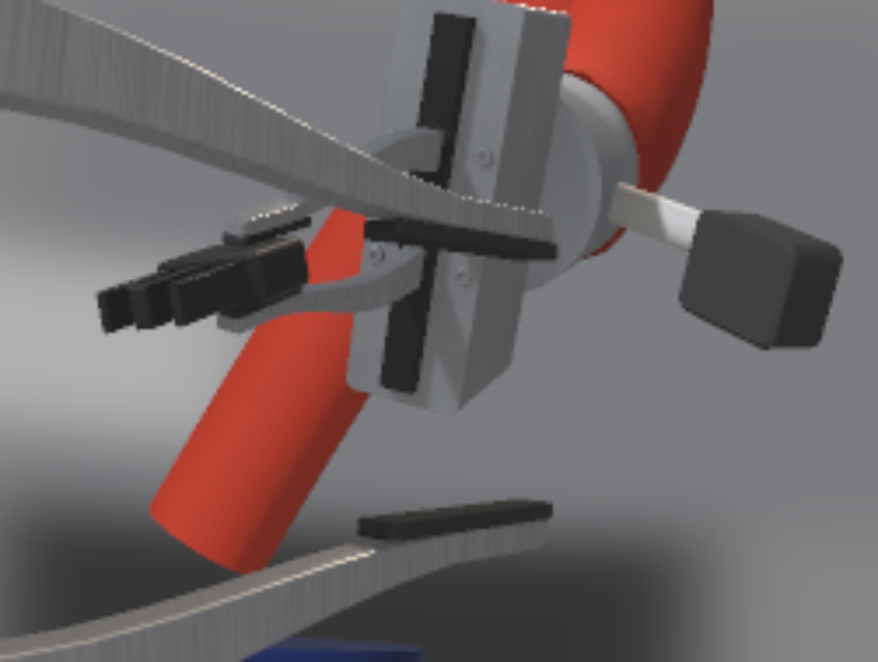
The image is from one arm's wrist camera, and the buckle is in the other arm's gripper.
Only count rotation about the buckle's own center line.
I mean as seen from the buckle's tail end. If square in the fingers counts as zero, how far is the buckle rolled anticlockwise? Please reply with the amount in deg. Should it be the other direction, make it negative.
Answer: -18
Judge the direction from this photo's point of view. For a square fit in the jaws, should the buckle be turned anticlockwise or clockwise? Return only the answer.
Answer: clockwise
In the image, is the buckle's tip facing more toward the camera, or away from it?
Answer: toward
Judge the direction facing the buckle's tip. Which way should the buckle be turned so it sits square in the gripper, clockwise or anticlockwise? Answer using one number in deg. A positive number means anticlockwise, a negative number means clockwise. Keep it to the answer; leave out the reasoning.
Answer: -18
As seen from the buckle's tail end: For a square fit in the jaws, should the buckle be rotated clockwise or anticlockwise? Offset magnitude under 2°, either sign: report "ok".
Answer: anticlockwise
